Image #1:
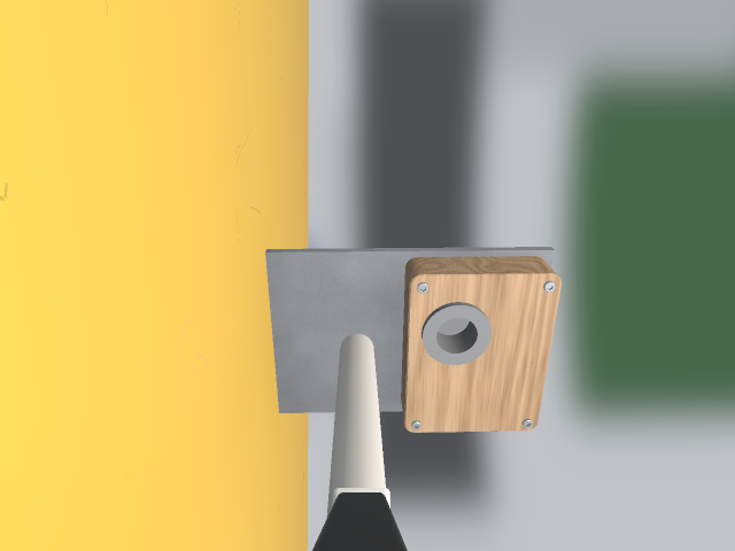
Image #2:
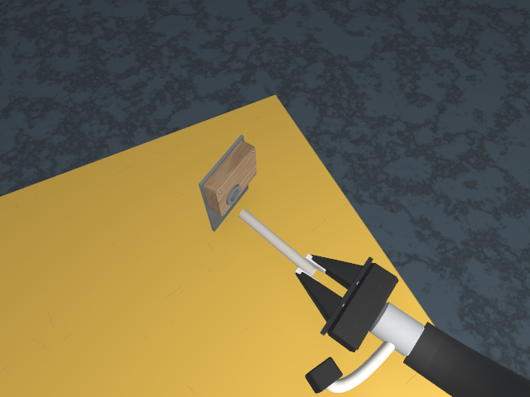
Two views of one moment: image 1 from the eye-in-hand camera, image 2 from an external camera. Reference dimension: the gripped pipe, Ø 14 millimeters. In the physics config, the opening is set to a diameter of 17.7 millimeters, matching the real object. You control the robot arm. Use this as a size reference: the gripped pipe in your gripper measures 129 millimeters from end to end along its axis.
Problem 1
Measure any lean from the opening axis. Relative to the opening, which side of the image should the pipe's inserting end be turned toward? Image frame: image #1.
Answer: Right
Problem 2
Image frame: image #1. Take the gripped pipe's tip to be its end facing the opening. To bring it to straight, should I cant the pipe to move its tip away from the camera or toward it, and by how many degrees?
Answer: Tip toward the camera, 10°
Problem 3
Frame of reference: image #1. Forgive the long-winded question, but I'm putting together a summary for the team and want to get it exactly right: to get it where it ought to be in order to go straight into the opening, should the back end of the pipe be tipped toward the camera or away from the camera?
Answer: Away
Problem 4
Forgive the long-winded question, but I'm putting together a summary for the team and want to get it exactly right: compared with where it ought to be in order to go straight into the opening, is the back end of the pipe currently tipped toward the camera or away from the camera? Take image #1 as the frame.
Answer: Toward
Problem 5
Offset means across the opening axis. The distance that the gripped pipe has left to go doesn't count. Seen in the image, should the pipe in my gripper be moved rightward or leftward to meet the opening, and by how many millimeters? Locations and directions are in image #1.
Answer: Rightward, 43 mm
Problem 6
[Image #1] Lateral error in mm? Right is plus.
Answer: -43 mm
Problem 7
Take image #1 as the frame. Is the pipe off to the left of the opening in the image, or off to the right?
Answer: It's off to the left.
